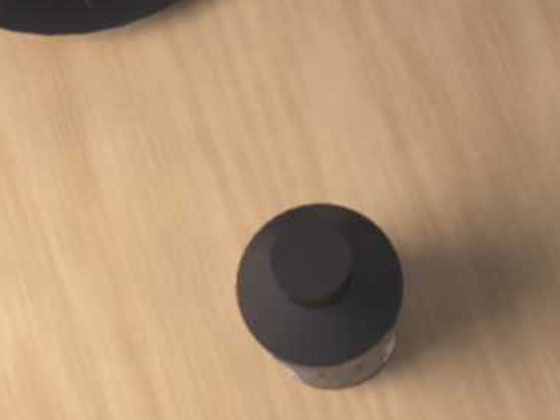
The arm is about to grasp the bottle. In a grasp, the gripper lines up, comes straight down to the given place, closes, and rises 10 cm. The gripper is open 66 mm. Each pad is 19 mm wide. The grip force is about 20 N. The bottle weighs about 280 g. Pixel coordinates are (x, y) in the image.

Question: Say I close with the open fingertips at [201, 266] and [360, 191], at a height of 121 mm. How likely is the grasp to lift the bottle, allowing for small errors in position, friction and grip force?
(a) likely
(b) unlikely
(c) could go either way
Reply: b
